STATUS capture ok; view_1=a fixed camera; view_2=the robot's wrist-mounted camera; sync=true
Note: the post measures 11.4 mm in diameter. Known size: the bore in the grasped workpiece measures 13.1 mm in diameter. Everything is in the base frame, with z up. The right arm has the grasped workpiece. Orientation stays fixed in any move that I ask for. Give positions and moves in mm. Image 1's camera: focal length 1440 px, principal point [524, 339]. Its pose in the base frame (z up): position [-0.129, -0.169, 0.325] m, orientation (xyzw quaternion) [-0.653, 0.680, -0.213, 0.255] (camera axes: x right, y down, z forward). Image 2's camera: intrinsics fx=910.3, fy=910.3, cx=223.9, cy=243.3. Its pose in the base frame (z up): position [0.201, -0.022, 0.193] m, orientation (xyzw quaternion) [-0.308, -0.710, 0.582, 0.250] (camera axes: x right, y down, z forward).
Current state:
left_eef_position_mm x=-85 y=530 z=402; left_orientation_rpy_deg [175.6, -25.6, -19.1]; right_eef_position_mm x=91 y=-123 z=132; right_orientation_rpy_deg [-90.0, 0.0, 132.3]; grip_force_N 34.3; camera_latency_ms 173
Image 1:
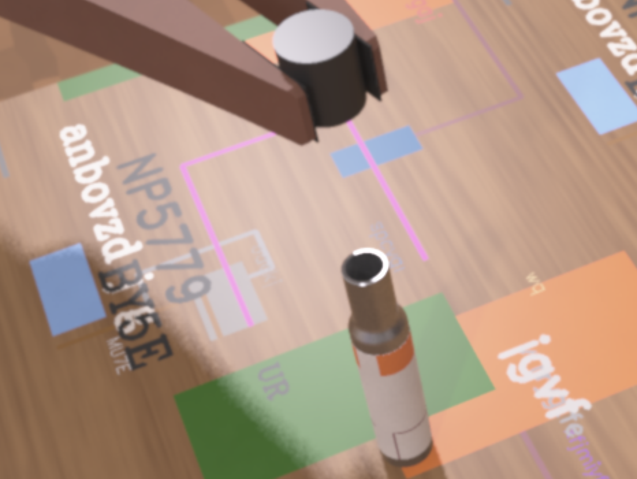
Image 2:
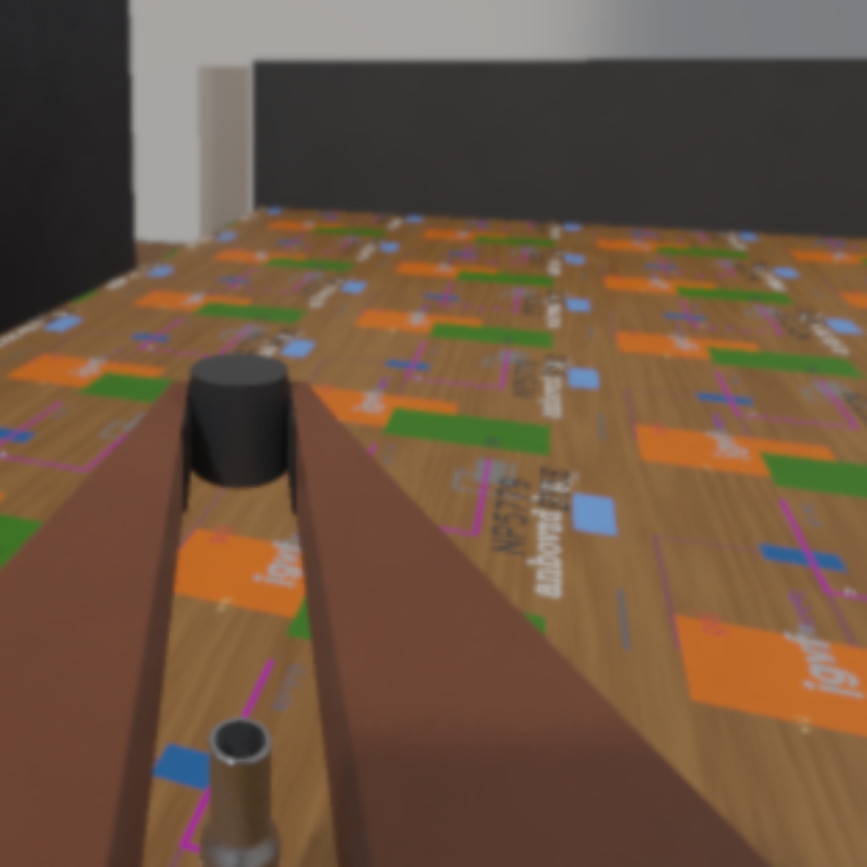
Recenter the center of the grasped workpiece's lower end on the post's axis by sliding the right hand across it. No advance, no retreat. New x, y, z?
x=91 y=-122 z=132
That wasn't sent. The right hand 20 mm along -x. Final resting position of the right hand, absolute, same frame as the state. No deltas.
x=71 y=-123 z=132
